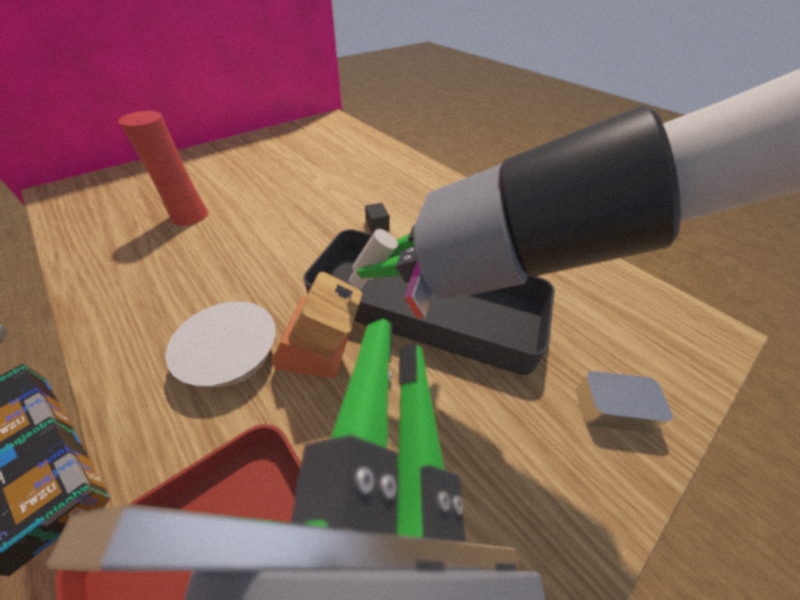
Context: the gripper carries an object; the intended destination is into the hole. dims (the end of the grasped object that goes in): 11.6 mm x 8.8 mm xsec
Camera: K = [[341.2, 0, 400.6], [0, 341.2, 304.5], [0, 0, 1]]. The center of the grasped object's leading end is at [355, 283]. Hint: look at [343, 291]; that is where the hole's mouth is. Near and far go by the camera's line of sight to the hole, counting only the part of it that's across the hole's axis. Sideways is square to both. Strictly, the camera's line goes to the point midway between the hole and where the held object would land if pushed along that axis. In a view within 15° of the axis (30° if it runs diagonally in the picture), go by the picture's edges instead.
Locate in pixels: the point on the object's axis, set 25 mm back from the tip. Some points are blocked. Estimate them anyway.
[369, 263]

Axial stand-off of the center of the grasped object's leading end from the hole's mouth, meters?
0.0127 m

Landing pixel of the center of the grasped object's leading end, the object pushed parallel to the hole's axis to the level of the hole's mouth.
[349, 291]

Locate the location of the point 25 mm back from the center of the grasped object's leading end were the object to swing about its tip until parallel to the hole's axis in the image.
[369, 263]

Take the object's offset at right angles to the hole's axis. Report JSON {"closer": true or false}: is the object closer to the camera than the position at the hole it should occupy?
{"closer": false}

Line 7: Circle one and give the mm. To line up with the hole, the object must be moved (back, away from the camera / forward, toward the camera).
Forward, toward the camera, 3.0 mm

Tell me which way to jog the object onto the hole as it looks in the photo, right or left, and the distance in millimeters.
Left, 3.9 millimeters

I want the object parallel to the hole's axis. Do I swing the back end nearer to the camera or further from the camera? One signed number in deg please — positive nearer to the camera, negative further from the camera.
0
